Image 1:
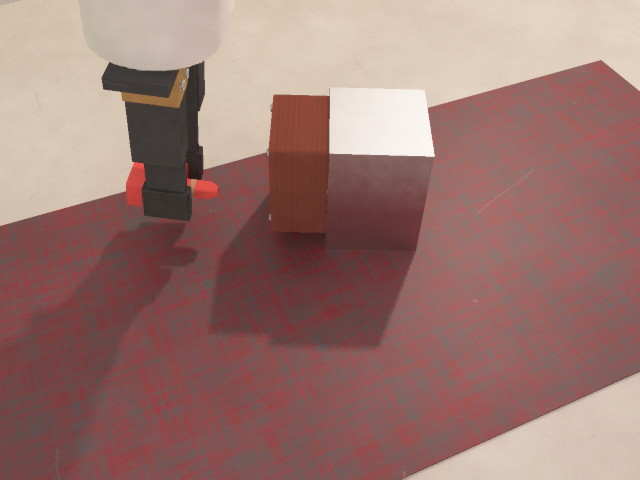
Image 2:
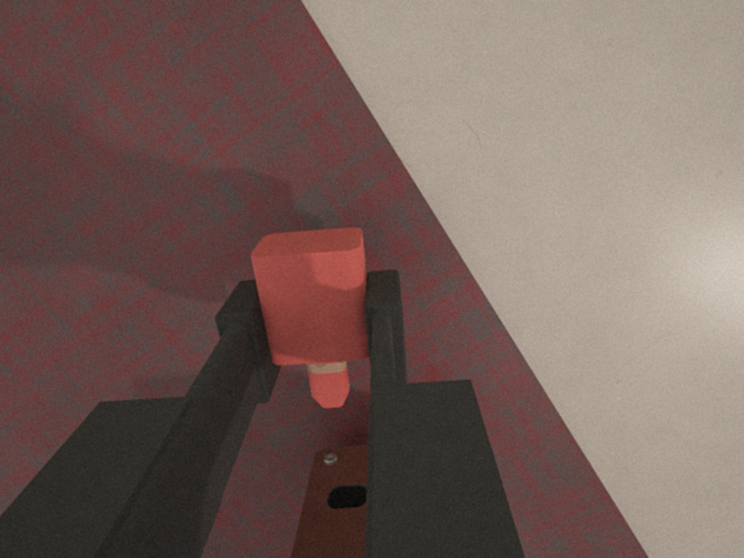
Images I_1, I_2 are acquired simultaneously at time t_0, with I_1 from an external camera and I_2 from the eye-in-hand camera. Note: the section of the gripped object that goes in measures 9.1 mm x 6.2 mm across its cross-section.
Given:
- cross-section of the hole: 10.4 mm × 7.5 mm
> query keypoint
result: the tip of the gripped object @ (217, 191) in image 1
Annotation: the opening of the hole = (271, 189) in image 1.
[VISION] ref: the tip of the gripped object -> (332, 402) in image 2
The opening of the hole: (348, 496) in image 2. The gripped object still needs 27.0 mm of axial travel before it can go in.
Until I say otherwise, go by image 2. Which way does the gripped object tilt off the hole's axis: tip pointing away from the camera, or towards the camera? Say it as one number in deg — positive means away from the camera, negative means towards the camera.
+5
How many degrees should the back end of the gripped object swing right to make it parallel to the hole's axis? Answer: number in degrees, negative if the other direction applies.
-3
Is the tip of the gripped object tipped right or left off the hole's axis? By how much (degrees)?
left, 3°
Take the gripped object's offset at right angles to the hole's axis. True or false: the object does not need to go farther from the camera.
True
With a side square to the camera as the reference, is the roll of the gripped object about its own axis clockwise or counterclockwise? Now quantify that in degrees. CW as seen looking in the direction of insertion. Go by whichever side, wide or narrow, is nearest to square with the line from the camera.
clockwise, 11°
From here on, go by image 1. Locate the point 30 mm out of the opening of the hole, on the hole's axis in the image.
(211, 188)
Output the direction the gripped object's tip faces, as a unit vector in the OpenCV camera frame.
[0.99, 0.13, 0.03]
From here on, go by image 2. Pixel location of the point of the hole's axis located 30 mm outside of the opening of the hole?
(327, 398)
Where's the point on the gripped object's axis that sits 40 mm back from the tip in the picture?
(310, 251)
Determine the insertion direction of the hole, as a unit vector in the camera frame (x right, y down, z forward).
[0.15, 0.94, 0.32]
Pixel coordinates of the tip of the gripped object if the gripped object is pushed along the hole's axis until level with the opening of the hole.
(350, 488)
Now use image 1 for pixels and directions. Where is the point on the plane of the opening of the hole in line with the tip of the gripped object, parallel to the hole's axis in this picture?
(271, 192)
